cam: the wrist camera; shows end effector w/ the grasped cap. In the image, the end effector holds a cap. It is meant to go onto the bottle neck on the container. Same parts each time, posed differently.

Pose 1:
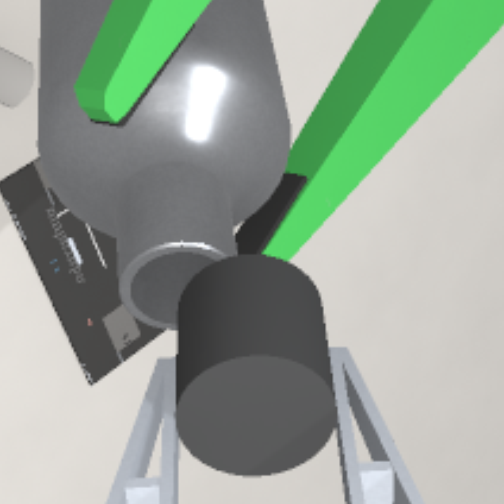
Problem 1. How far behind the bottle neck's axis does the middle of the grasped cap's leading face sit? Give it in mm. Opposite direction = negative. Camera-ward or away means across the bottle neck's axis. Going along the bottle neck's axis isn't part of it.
4.1

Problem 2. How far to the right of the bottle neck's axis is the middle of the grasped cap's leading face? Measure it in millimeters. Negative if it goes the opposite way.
10.1
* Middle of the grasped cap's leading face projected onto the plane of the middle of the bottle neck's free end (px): (248, 299)

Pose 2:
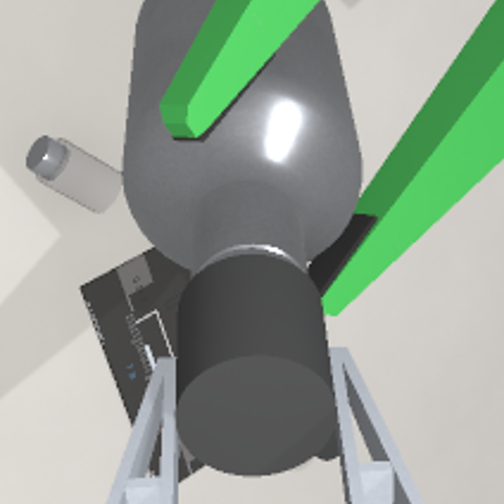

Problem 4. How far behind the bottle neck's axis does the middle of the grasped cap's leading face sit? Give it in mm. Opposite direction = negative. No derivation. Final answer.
-0.2

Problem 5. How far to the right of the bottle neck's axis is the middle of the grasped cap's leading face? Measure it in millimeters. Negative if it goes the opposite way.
-0.2
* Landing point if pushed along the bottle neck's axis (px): (249, 293)

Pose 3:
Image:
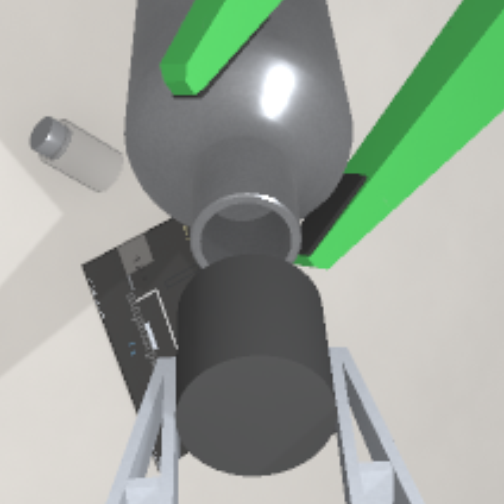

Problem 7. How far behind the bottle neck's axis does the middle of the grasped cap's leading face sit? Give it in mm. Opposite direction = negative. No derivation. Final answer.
0.0

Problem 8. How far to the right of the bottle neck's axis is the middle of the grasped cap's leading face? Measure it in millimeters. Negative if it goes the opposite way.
0.0
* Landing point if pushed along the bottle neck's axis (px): (246, 242)

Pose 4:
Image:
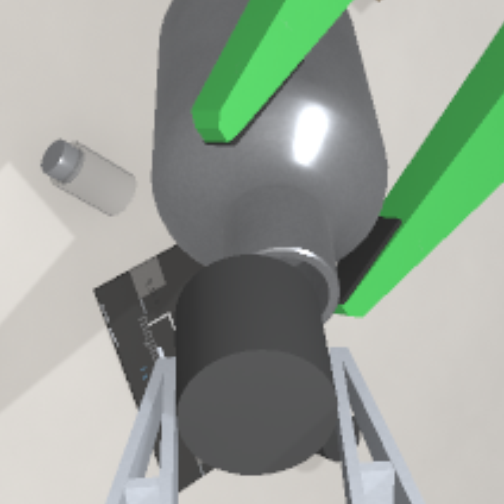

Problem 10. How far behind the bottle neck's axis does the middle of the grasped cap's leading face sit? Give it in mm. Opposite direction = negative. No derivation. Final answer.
-2.1

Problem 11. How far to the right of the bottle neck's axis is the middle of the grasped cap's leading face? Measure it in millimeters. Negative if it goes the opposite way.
-5.6
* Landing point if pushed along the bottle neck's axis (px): (246, 288)

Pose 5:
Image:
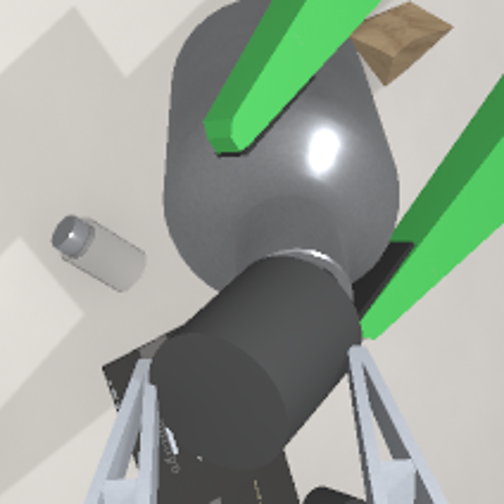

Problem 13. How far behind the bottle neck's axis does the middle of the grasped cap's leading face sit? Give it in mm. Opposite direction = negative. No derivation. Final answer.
-0.2
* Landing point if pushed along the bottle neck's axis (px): (294, 300)

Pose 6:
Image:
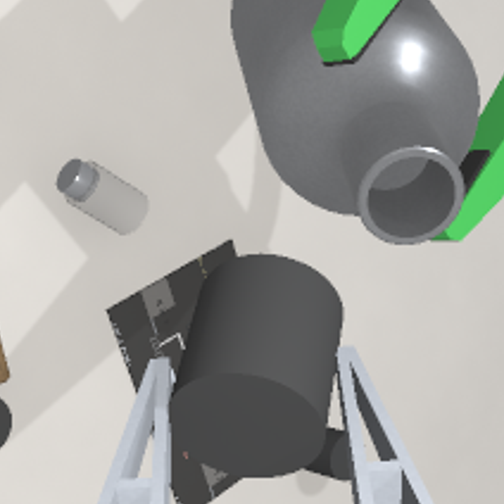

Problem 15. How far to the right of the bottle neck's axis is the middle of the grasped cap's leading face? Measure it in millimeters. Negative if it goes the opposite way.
-27.3
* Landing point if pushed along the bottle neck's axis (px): (255, 239)

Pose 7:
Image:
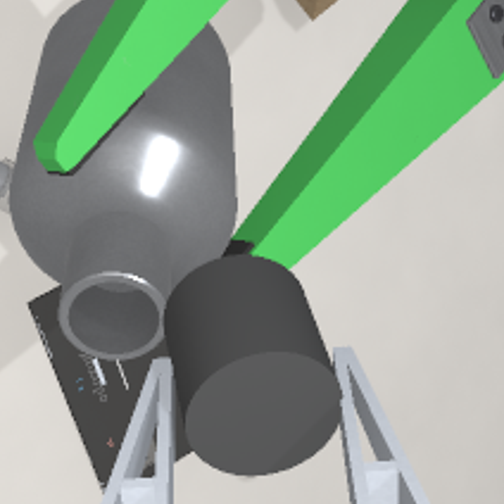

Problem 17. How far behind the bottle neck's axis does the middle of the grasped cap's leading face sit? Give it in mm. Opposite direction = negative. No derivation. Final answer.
-13.7

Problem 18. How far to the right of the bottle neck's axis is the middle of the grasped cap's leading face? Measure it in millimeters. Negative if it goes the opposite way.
19.4
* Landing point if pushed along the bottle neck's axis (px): (232, 255)

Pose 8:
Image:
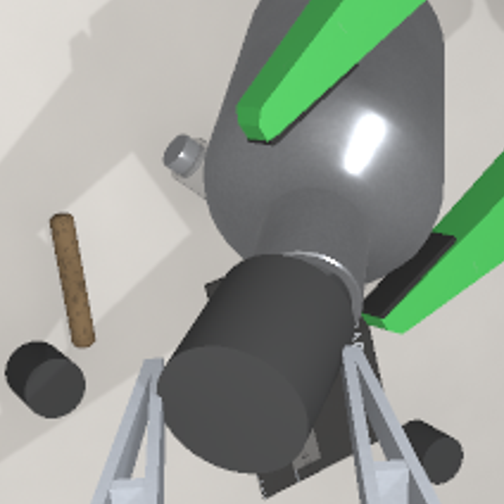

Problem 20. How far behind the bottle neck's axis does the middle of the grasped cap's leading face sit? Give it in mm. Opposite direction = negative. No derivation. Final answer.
0.5

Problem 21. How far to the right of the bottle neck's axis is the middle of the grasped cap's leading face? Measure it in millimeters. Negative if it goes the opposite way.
-2.3
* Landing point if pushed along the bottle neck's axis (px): (288, 302)
